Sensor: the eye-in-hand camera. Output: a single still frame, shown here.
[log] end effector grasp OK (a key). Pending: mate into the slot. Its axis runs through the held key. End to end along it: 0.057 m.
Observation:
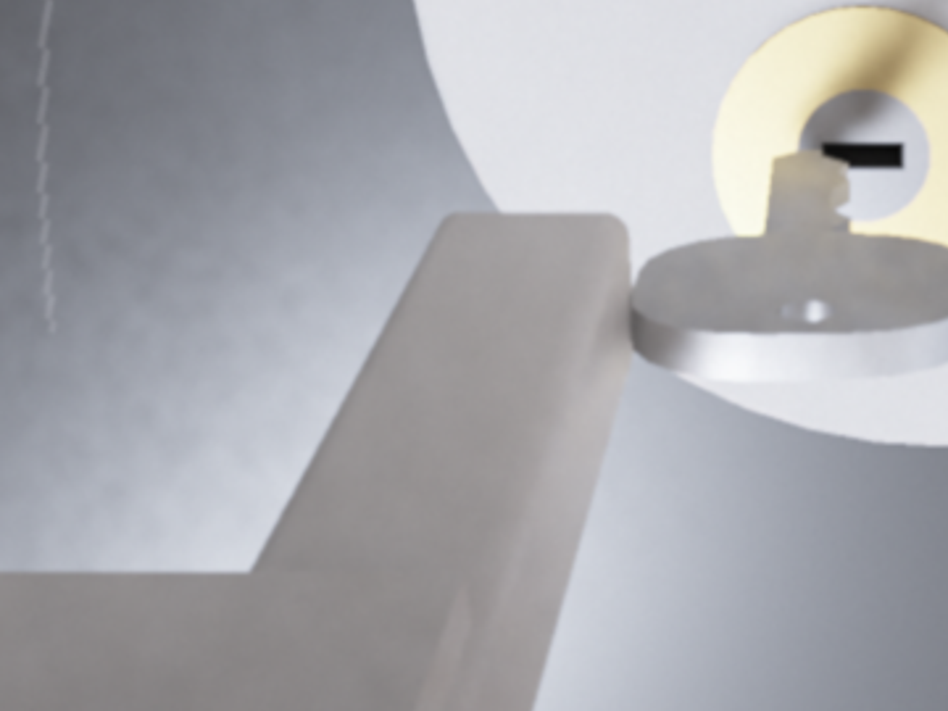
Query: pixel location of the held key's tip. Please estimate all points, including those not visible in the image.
(810, 160)

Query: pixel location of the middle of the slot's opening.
(863, 155)

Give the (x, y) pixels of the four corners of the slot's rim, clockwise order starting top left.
(822, 142), (904, 142), (904, 169), (822, 169)

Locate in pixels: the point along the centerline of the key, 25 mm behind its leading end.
(809, 227)

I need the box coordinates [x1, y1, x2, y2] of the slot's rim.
[822, 142, 904, 169]

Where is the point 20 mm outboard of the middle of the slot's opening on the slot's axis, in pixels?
(857, 209)

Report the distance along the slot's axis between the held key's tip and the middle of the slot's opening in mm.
Hard to tell when looking along the axis: probably 0 to 7 mm. A look from the side would help.

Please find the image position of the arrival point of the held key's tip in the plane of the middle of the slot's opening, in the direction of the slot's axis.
(811, 156)

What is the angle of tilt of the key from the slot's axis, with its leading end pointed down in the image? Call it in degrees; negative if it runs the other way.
+0.5

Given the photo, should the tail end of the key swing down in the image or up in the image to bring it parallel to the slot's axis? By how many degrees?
down, 0.5°
